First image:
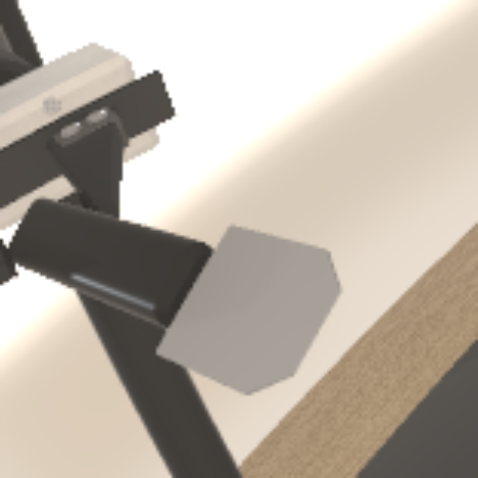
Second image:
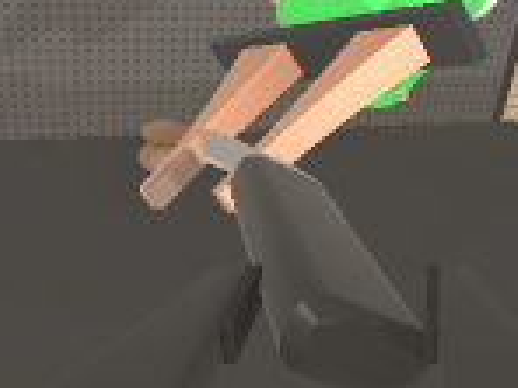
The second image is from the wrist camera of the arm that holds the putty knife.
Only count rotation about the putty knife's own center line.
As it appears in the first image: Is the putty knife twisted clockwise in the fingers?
No
